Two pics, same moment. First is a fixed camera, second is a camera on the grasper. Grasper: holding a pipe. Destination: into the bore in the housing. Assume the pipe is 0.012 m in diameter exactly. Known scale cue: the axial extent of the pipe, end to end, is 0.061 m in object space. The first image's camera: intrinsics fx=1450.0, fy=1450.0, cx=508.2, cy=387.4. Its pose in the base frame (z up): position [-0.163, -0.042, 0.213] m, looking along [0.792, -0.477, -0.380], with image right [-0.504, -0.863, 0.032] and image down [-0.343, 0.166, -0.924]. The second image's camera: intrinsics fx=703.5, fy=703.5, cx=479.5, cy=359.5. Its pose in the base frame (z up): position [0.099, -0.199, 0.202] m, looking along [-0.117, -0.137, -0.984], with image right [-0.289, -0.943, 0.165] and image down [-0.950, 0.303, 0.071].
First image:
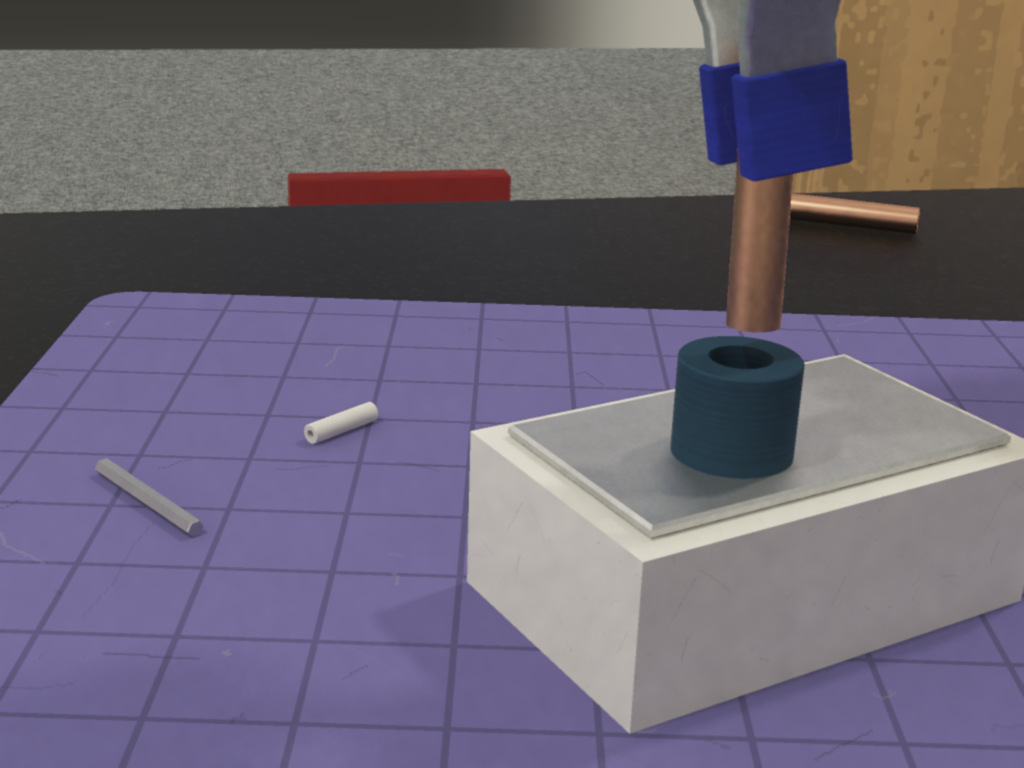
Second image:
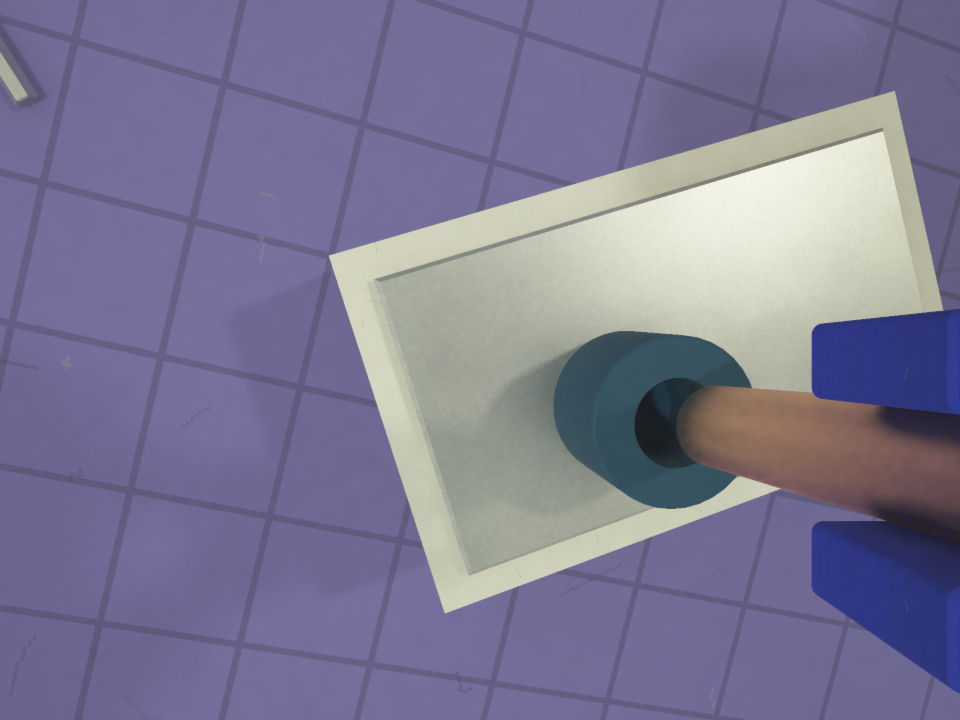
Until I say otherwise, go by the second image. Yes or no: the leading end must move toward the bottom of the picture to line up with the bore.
Yes

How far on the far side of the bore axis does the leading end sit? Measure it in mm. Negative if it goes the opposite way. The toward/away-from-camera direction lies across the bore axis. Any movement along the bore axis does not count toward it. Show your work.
The second image: leading end at (714, 426), bore at (677, 423)
The first image: leading end at (753, 324), bore at (741, 357)
Let g be the gap along the axis, d the offset away from the second image's camera, and s the offset downward in the second image
s ≈ -1.4 mm
In the second image it looks 5.0 mm out along the axis: 0.45 g + 0.89 d + 0.01 s = 5.0
In the first image it looks 7.3 mm out along the axis: 0.94 g + 0.03 d - 0.35 s = 7.3
Solving: g = 7.2 mm, d = 2.0 mm
So: 2.0
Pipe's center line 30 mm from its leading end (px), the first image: (763, 189)
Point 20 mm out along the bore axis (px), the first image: (749, 270)
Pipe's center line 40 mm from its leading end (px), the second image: (930, 466)
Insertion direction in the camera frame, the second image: [-0.17, -0.07, 0.98]
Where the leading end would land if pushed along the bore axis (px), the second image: (691, 418)
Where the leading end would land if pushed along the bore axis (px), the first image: (750, 355)

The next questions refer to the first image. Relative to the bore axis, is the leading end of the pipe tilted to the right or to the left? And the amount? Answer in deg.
Right, 1 deg
